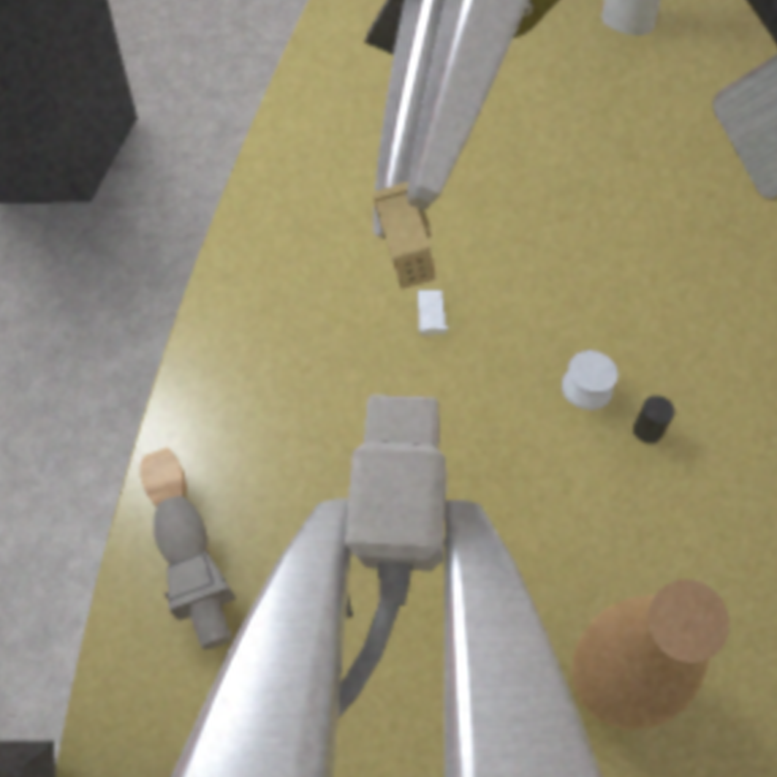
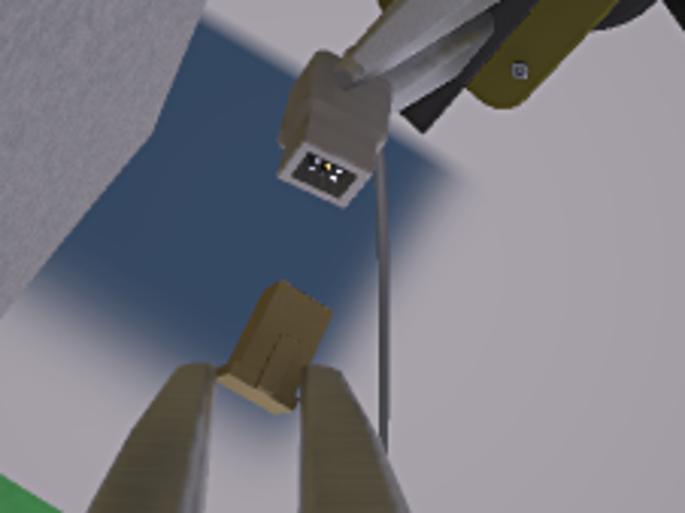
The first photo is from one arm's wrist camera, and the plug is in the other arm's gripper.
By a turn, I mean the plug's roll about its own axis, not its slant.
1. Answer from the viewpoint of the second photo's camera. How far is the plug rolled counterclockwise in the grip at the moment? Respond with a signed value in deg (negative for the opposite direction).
-26.6
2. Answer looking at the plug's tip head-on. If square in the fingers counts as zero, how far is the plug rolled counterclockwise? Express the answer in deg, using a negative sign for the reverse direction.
26.6
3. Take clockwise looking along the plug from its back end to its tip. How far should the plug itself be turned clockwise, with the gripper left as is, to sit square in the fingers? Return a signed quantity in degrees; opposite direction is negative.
-26.6
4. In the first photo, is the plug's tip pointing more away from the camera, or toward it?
toward
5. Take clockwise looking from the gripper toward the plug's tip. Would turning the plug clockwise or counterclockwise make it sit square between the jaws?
counterclockwise
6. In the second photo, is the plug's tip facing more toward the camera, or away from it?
away
